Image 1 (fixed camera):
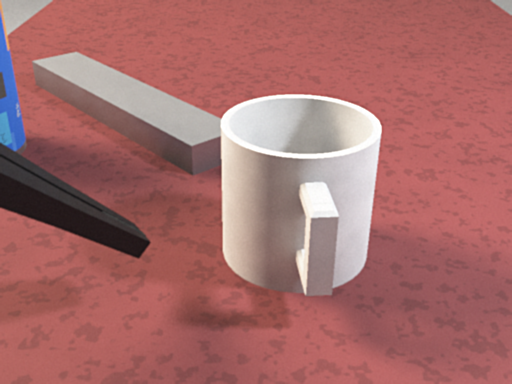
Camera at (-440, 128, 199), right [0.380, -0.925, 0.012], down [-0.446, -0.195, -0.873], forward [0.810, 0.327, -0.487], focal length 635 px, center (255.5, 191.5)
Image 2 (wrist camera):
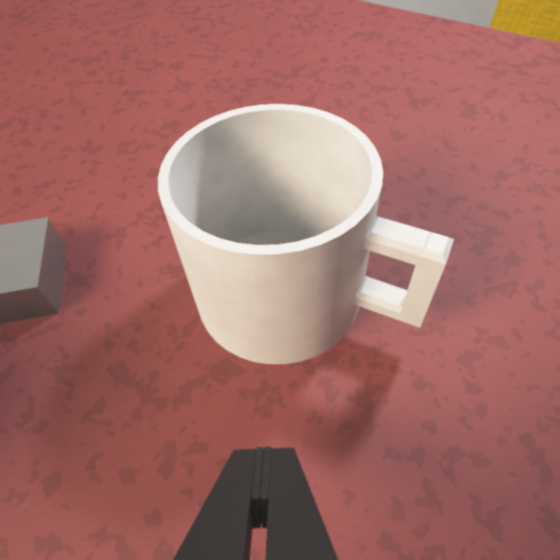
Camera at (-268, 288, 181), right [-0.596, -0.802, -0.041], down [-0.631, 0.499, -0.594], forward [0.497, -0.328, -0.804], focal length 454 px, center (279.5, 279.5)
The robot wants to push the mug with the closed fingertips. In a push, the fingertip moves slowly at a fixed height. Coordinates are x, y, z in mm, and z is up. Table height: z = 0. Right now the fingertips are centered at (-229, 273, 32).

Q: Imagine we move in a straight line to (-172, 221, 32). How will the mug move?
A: It slides along with almost no turn.

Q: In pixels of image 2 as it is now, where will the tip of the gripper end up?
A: (286, 267)

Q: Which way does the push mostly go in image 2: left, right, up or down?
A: up

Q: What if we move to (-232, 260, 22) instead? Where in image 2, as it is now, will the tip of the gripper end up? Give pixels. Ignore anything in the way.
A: (302, 450)

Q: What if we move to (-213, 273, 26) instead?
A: (239, 427)

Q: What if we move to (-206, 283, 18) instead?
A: (207, 435)

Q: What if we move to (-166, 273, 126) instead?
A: (68, 102)

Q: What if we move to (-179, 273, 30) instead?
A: (186, 349)

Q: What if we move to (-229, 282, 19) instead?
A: (245, 487)

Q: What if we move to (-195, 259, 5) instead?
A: (248, 388)

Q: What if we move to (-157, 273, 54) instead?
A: (143, 275)
